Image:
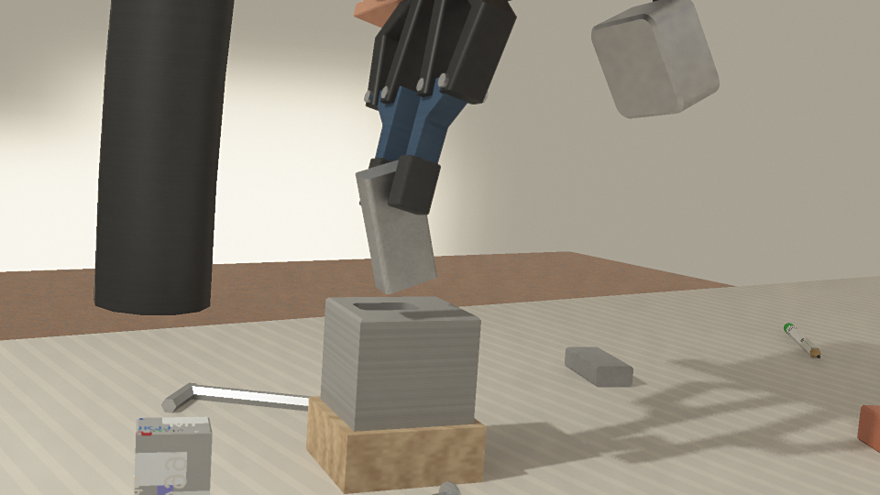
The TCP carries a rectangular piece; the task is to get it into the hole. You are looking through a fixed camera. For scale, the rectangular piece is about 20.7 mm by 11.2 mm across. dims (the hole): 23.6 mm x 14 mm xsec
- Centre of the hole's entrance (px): (386, 306)
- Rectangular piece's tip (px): (406, 281)
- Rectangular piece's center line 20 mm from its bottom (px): (397, 229)
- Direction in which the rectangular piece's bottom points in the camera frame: [0.15, 0.92, 0.36]
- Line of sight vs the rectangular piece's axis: 66.9°
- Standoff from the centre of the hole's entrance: 12.6 mm
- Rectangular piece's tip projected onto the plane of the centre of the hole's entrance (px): (404, 316)
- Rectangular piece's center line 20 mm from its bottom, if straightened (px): (410, 225)
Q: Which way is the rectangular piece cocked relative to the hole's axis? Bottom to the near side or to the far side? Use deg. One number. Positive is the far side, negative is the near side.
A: 14.2
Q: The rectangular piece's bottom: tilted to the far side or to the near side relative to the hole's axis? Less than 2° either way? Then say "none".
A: Far side
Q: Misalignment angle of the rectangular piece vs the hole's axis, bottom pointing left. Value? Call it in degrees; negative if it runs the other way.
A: -12.6
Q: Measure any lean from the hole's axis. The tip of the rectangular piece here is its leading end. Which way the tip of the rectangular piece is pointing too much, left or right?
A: It points too much to the right.
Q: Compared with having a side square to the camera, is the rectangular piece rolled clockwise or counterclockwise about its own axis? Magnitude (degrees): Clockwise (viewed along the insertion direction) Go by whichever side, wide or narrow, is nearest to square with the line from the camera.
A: 22.3° counterclockwise
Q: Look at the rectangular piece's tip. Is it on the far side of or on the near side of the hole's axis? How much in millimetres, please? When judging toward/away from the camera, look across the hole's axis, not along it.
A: 16.9 mm to the near side
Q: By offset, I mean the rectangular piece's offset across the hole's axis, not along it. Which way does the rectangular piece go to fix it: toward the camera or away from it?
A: Away from the camera, 16.9 mm.
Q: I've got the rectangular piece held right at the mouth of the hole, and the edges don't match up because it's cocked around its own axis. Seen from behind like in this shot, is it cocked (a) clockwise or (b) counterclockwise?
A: b
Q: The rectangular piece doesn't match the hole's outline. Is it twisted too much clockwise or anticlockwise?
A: anticlockwise
